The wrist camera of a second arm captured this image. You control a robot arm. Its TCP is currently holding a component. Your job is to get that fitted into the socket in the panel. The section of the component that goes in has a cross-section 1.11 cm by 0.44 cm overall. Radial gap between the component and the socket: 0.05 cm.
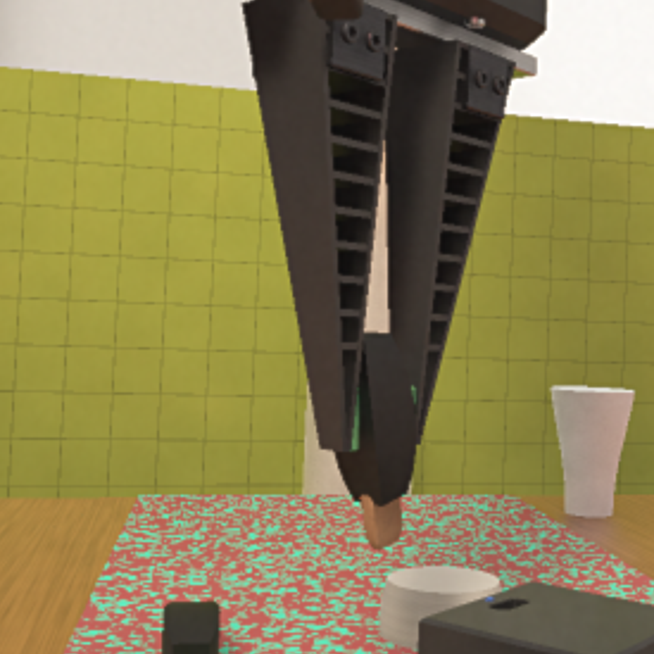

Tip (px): (385, 544)
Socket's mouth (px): (509, 604)
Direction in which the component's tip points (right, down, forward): [0.09, 0.98, 0.16]
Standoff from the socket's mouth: 12.0 mm
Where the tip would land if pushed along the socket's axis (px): (383, 590)
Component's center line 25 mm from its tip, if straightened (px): (389, 446)
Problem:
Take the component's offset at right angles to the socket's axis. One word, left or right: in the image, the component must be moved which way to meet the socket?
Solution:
right
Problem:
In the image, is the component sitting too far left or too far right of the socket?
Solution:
Left
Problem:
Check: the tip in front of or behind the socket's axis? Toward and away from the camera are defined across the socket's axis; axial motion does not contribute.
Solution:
Behind
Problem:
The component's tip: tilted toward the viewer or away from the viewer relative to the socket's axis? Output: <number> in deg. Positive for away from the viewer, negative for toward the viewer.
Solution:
11
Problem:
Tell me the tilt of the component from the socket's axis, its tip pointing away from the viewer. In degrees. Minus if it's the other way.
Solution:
11
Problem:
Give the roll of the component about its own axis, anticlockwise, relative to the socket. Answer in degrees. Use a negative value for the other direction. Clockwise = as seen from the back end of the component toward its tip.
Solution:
-2
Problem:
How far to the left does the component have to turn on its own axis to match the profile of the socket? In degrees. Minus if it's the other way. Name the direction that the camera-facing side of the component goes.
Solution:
-2
